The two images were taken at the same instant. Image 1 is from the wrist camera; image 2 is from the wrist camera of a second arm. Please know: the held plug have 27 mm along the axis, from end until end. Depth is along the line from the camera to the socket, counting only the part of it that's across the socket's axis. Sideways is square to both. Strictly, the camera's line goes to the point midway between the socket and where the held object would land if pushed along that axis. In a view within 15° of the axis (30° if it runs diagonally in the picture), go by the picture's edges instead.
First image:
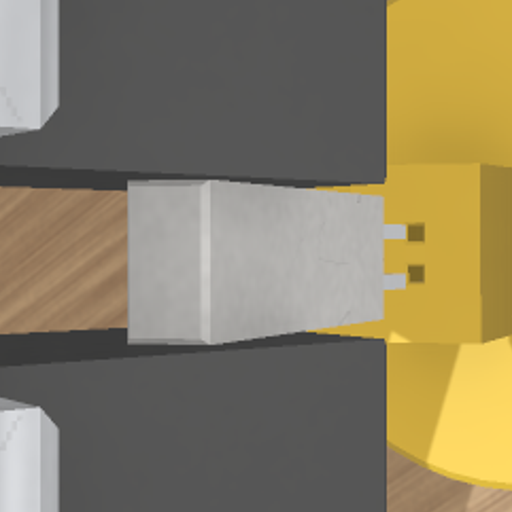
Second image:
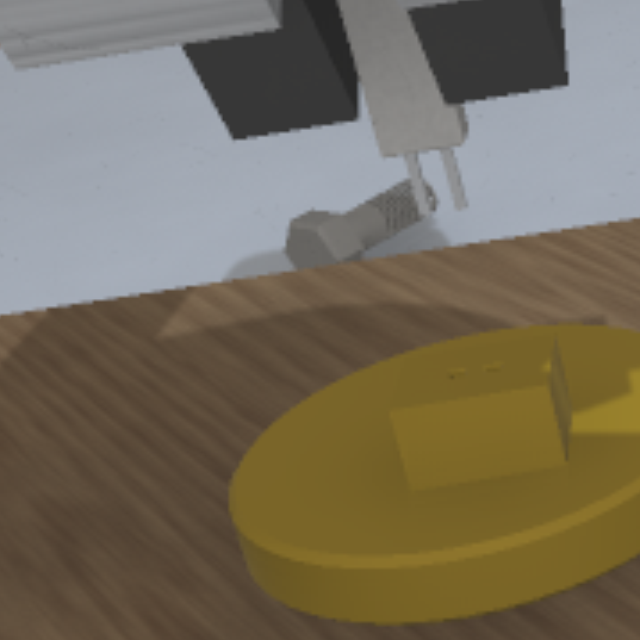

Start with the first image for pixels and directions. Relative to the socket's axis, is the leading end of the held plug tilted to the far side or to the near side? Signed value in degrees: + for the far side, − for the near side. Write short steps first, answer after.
Leading end at (398, 256)
20 mm back along its center line: (245, 260)
If it were straight, that would be at (240, 267)
The difference has a component of 5.7 px to the near side
At about 16.52 px/mm, that's 5.7 / 16.52 = 0.3 mm
Its tail end leans asin(0.3 / 20) = 1° that way, so its leading end points to the far side
Final answer: 1

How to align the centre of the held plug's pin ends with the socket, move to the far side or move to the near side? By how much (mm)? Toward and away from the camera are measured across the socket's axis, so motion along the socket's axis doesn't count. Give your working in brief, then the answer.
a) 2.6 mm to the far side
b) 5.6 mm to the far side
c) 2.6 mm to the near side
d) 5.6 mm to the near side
The first image: leading end at (398, 256), socket at (414, 253)
The second image: leading end at (444, 211), socket at (474, 370)
Let g be the gap along the axis, d the offset away from the first image's camera, and s the offset downward in the first image
s ≈ 0.1 mm
In the first image it looks 1.2 mm out along the axis: 0.41 g + 0.91 d = 1.2
In the second image it looks 16.3 mm out along the axis: 0.91 g - 0.41 d - 0.05 s = 16.3
Solving: g = 15.4 mm, d = -5.6 mm
Final answer: b
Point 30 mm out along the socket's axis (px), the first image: (207, 267)
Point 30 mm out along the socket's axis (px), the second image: (405, 90)
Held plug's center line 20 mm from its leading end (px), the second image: (392, 19)
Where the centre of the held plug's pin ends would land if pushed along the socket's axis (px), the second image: (477, 347)
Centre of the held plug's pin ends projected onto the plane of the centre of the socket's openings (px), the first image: (476, 251)

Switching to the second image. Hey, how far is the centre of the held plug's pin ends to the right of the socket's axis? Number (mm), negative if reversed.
0.8

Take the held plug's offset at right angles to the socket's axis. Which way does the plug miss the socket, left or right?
right
